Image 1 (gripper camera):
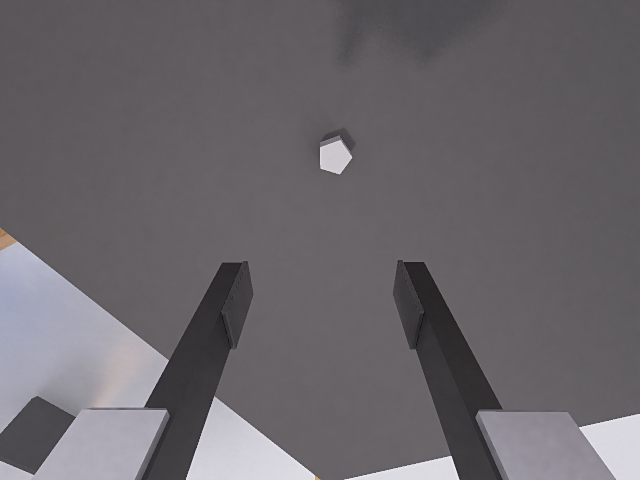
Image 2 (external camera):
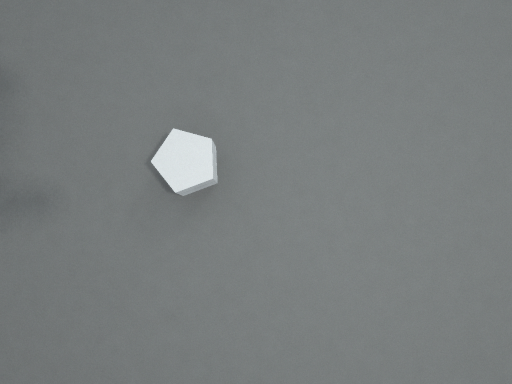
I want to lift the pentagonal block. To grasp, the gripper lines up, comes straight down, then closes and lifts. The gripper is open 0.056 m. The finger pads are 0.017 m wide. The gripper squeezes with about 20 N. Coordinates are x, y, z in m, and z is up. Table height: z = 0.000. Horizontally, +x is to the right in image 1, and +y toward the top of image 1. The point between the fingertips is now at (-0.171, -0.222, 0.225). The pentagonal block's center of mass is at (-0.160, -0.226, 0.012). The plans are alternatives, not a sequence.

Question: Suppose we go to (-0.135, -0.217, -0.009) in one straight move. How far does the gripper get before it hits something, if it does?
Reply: About 0.204 m

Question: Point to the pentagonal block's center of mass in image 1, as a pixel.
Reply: (334, 154)

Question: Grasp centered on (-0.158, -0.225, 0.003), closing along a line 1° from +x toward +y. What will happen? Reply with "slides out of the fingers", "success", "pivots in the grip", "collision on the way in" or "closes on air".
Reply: success

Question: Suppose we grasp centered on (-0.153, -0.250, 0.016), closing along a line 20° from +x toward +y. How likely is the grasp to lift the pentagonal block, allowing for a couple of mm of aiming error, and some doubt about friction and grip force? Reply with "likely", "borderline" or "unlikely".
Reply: unlikely
